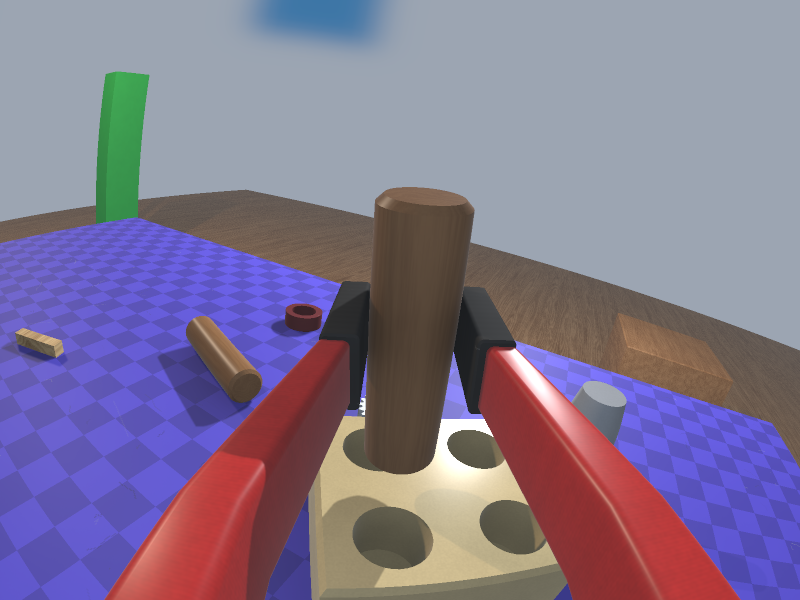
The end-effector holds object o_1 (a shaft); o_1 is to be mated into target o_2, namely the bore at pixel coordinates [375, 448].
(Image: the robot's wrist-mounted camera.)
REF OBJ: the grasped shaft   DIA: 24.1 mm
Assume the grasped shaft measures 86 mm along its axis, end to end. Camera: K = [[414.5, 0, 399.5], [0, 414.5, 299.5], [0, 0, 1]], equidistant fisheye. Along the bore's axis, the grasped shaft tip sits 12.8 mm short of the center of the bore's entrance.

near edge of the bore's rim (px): [370, 470]

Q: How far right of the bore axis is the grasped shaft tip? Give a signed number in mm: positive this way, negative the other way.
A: 8.7

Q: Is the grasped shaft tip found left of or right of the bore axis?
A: right
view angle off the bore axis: 49 degrees
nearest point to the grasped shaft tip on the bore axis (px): [380, 423]
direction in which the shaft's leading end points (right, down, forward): [-0.07, 0.89, 0.45]

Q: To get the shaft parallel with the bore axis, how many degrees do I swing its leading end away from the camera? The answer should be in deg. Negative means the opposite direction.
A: -7

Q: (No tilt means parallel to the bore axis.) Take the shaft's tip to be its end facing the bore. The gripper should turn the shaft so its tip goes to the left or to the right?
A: So the tip goes to the left.

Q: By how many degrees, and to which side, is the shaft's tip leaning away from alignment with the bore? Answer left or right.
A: 5 degrees, right
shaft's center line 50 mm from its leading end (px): [412, 326]
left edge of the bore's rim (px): [343, 441]
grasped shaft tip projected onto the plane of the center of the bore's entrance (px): [393, 477]

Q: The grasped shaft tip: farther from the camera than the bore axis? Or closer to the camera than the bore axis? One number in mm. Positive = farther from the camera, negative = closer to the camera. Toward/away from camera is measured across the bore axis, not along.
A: -13.8
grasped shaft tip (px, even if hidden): [399, 451]
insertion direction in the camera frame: [-0.17, 0.92, 0.34]
